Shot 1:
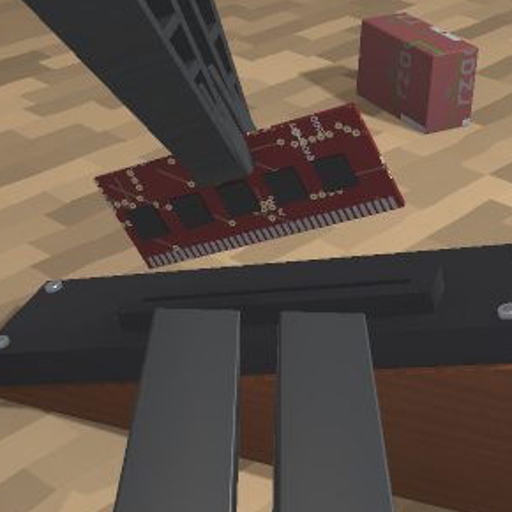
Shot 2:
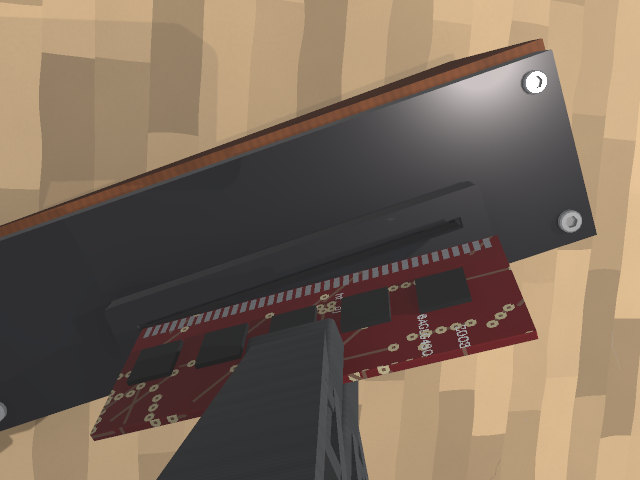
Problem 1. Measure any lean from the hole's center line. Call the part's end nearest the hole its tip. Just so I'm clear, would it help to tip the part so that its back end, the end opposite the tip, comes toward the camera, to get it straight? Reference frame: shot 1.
No

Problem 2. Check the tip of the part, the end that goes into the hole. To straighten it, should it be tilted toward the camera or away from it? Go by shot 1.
Toward the camera

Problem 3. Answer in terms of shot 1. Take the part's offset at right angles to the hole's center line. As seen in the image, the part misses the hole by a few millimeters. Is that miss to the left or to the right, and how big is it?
To the right, 3.4 mm

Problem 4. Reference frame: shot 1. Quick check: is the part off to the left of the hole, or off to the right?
It's off to the right.

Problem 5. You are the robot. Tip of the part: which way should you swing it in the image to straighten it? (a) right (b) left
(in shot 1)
b

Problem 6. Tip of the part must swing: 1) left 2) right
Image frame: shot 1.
1
